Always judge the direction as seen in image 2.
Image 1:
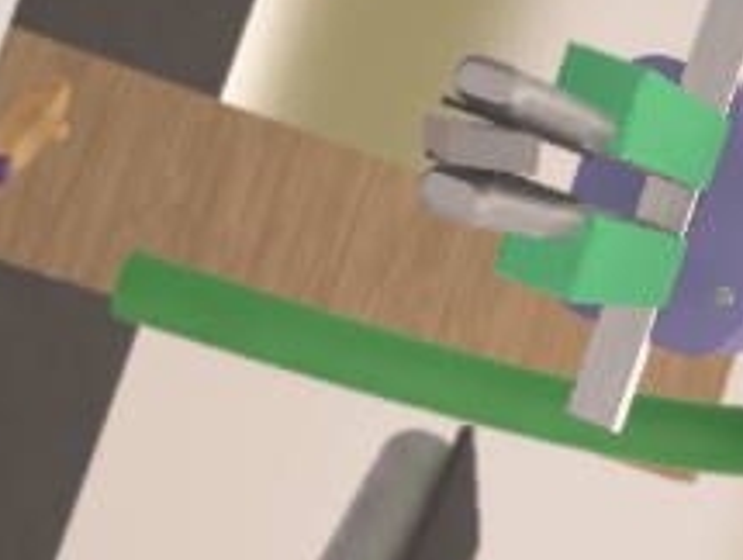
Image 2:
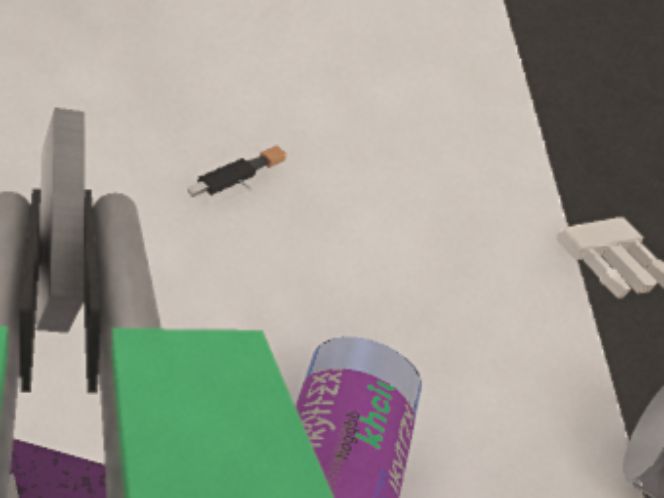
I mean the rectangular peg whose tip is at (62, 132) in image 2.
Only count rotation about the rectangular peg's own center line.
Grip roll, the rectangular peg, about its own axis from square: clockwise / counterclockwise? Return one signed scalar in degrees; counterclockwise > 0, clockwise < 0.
-11
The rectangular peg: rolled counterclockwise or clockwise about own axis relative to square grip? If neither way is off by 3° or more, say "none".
Clockwise
